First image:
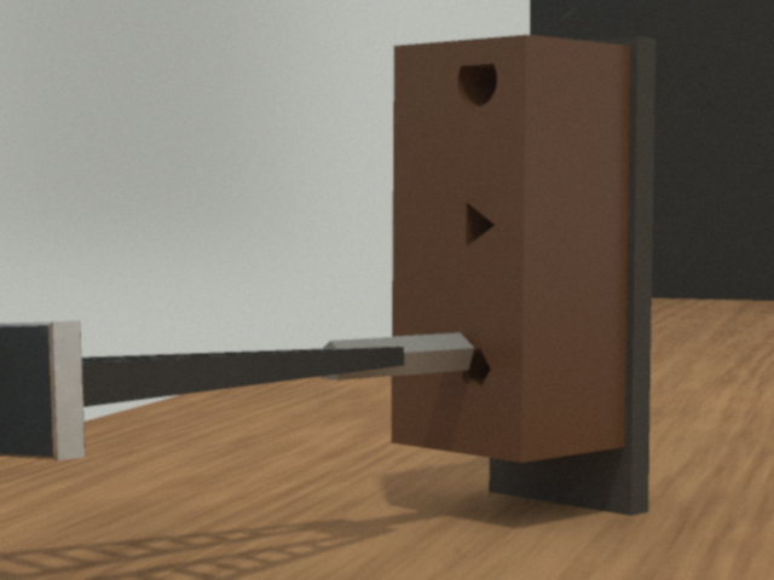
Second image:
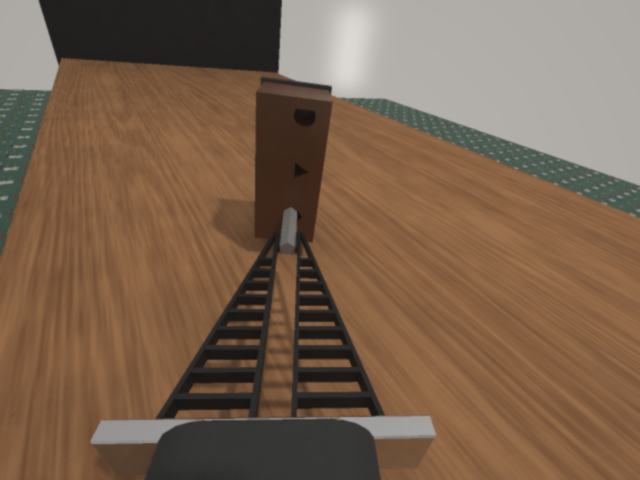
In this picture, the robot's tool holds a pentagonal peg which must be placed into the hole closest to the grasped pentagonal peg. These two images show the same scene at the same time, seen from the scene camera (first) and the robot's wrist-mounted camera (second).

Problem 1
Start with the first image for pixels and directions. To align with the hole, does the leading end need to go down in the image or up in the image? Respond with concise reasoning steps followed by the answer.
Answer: Leading end at (459, 352), hole at (474, 368)
Gap along the axis ≈ 1.4 mm
Pushed straight in, it lands at (464, 352)
Its miss has a component of 16.5 px up in the image
Scale that way ≈ 4.28 px/mm
Offset = 16.5 / 4.28 = 3.9 mm
Final answer: down

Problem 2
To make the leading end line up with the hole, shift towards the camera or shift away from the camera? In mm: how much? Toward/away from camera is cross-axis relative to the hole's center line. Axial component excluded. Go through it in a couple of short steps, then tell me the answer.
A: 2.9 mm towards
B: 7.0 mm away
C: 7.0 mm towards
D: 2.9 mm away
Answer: The first image: leading end at (459, 352), hole at (474, 368)
The second image: leading end at (290, 213), hole at (295, 216)
Let g be the gap along the axis, d the offset away from the first image's camera, and s the offset downward in the first image
s ≈ -3.9 mm
In the first image it looks 3.1 mm out along the axis: 0.68 g + 0.73 d + 0.01 s = 3.1
In the second image it looks -3.3 mm across the axis (right is positive): -1.0 d + 0.1 s = -3.3
Solving: g = 1.5 mm, d = 2.9 mm
Final answer: A

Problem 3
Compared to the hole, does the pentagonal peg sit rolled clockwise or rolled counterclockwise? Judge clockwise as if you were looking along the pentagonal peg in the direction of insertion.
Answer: counterclockwise
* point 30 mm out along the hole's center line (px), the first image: (382, 376)
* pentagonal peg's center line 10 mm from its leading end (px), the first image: (430, 355)
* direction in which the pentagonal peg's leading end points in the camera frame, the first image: [0.71, -0.02, 0.70]
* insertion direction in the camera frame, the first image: [0.72, -0.03, 0.70]
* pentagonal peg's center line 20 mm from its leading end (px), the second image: (289, 228)
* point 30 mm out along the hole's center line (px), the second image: (293, 242)
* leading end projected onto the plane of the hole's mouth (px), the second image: (290, 212)
